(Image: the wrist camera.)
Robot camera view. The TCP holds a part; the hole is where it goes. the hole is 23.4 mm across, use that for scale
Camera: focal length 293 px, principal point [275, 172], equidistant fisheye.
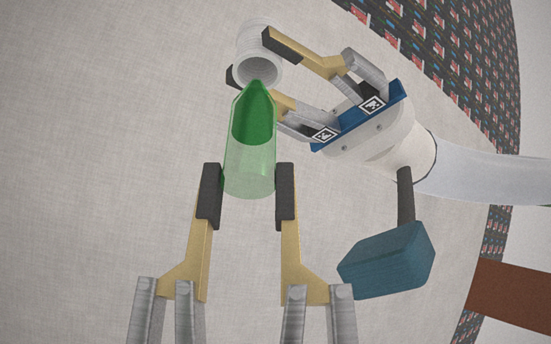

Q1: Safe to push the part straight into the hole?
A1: Yes. It's lined up and straight, so guide it straight in.
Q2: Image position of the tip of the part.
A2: [256, 81]
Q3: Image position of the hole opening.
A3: [257, 73]
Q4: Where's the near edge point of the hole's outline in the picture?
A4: [258, 56]
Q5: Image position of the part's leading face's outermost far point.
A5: [256, 85]
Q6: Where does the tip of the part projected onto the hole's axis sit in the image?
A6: [256, 81]
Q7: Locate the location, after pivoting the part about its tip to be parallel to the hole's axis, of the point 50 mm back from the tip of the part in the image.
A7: [250, 155]
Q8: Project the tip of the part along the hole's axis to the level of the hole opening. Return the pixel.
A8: [257, 73]
